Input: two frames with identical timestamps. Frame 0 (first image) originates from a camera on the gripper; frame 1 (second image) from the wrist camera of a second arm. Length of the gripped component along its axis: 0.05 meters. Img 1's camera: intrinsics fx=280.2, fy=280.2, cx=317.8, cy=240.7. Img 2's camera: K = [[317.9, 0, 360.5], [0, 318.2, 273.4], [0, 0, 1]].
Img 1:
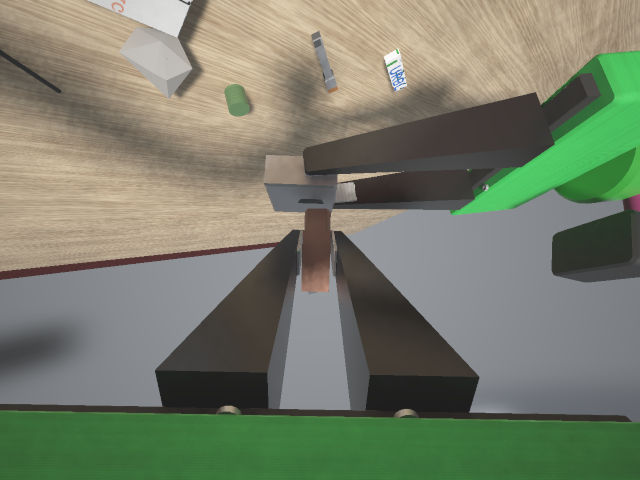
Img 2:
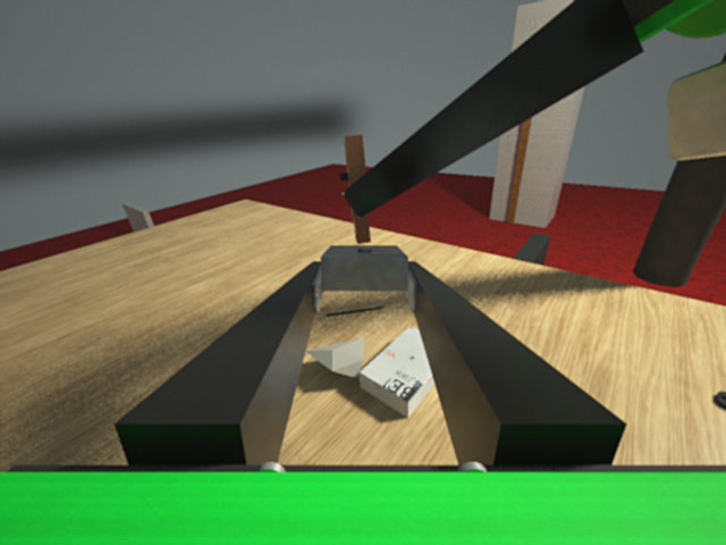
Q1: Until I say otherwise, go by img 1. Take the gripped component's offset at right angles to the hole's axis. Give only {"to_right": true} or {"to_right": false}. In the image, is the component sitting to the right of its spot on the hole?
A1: {"to_right": true}
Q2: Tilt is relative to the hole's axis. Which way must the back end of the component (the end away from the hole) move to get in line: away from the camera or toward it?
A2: Toward it
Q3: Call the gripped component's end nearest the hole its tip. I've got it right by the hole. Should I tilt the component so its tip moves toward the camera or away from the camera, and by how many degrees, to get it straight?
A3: Tip away from the camera, 6°
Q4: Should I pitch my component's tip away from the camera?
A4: Yes.
